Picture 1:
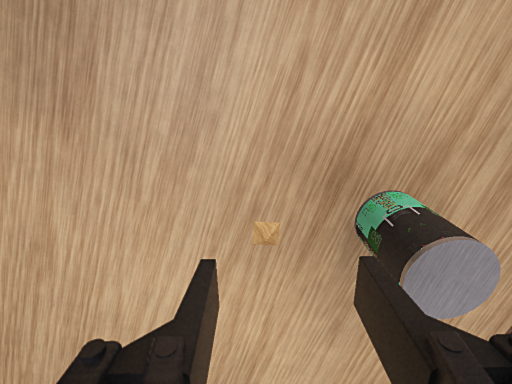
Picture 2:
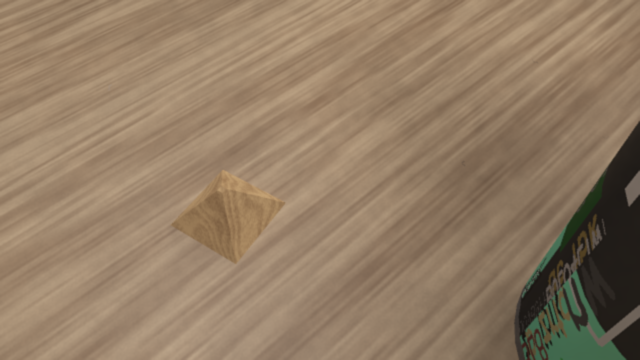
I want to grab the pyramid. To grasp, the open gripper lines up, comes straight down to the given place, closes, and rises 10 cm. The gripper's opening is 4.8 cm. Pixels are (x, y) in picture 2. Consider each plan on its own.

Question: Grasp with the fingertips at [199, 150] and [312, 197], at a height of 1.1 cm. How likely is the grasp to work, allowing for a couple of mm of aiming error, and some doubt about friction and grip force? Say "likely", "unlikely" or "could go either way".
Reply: unlikely

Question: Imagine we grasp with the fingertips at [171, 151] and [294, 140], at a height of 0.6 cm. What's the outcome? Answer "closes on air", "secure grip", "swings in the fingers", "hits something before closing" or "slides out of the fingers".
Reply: closes on air
